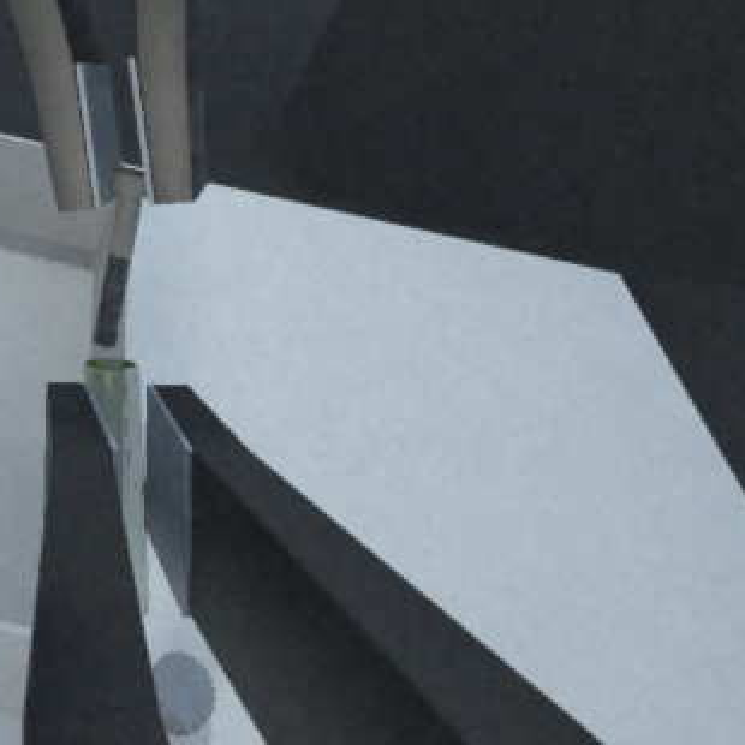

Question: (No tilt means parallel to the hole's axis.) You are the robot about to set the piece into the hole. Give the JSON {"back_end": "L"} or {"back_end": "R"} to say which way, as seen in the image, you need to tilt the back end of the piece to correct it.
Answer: {"back_end": "L"}

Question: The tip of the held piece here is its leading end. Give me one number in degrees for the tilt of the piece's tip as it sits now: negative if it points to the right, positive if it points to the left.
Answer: +12°

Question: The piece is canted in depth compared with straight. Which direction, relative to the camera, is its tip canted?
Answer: Away from the camera

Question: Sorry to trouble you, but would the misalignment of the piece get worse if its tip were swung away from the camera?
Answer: Yes

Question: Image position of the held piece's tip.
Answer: (103, 344)

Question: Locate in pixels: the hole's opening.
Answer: (111, 363)

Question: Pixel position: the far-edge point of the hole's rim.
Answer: (110, 361)

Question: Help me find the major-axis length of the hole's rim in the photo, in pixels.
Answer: 27 px

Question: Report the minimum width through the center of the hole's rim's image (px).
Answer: 5 px

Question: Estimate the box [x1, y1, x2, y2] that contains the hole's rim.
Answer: [97, 361, 124, 366]

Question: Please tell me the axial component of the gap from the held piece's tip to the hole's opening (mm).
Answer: 3 mm

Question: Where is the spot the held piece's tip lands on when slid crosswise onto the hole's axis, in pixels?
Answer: (110, 346)

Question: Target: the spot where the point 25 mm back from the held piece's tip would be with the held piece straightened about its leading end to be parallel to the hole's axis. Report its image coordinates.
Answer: (98, 190)

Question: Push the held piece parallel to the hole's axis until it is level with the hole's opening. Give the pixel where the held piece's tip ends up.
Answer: (104, 361)
